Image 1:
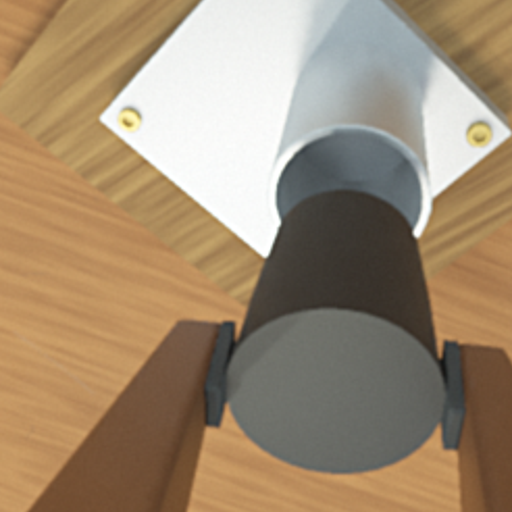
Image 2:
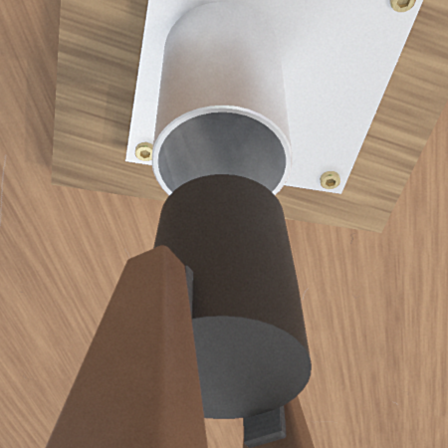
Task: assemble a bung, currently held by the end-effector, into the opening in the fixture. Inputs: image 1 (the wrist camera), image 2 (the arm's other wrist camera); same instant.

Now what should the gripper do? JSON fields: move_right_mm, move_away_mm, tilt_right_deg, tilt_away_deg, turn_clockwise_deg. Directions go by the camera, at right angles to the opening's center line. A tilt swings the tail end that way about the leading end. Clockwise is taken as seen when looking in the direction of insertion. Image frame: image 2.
{"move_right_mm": -0.1, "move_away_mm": 0.3, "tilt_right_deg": 0, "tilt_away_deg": 0, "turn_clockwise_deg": 0}
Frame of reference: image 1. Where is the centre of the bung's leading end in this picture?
[344, 254]
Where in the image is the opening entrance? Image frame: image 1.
[348, 201]
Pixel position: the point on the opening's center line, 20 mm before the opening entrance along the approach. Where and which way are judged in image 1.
[343, 258]
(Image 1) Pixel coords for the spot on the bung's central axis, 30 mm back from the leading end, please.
[335, 368]
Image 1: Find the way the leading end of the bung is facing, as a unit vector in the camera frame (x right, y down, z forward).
[0.10, -0.53, 0.84]
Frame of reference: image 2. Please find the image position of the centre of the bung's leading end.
[222, 221]
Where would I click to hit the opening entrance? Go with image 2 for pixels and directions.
[221, 164]
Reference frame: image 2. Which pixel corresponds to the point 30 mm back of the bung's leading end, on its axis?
[222, 341]
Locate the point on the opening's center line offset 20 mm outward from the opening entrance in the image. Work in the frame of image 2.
[221, 227]
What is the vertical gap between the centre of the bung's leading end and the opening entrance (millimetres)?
18.5 mm
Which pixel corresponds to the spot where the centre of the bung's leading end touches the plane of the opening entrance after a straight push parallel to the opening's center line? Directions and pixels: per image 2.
[222, 163]
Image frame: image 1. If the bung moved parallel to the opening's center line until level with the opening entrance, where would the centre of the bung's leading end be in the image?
[349, 202]
